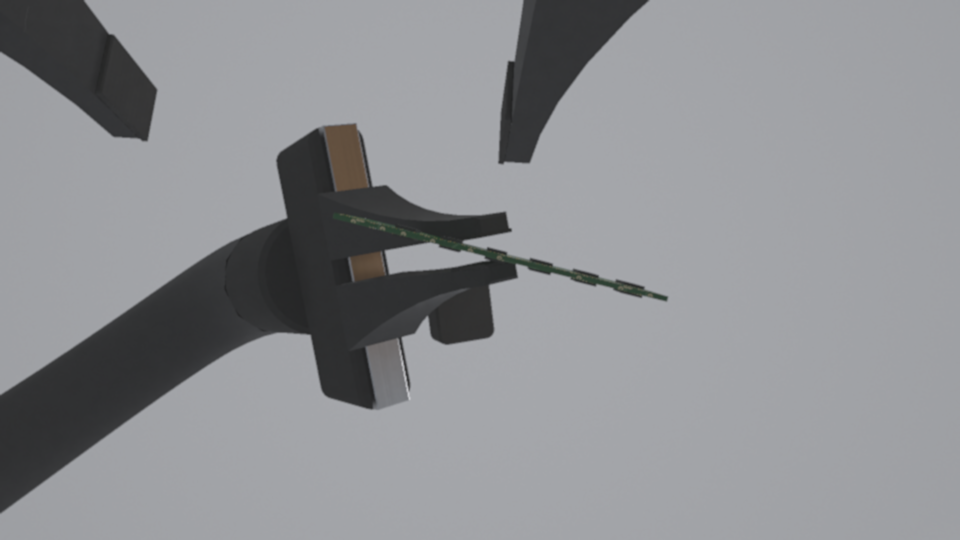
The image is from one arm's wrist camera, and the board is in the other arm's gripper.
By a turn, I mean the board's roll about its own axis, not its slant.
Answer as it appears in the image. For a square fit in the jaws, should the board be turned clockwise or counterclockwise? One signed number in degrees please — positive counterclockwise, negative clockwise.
25
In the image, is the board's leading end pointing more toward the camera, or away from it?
toward
